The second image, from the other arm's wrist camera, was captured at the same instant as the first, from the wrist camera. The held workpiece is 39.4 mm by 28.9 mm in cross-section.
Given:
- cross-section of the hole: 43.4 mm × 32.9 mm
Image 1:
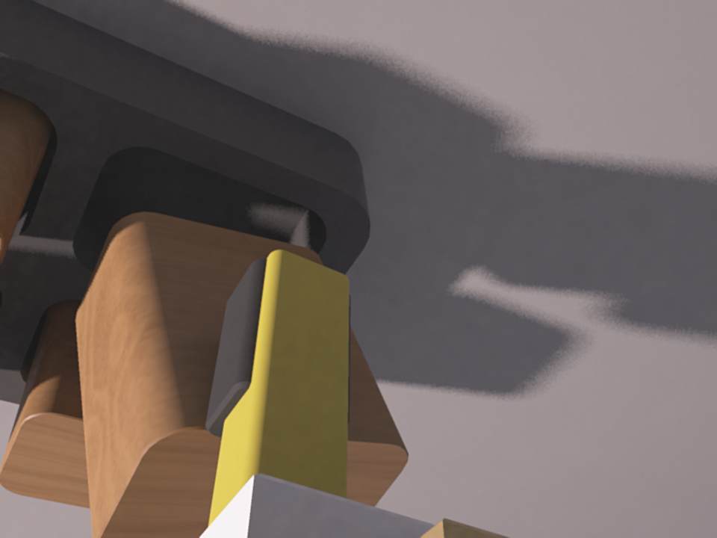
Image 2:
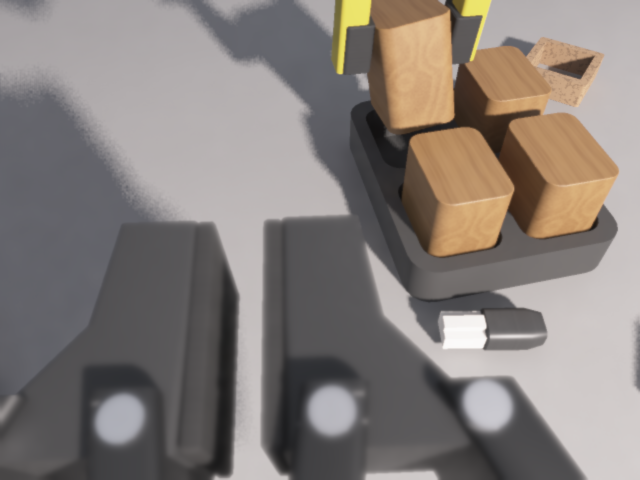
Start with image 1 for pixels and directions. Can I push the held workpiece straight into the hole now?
Not yet. Swing the held workpiece's rear end 13.3° left and 4.1° away from the camera, pivoting on its leading end. Then guide it straight in.
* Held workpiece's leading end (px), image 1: (203, 292)
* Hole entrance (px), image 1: (201, 242)
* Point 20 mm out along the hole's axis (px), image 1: (192, 317)
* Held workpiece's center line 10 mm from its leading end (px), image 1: (213, 330)
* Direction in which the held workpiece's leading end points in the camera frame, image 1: [-0.32, -0.63, 0.71]
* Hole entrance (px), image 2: (408, 134)
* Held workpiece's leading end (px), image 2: (410, 108)
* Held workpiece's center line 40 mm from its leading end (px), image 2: (402, 19)
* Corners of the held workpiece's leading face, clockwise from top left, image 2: (368, 99), (426, 83), (458, 119), (392, 137)
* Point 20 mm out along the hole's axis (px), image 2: (413, 97)
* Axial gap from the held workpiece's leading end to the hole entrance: 13.1 mm
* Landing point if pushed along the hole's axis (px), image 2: (407, 132)
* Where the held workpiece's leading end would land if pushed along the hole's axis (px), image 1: (208, 245)
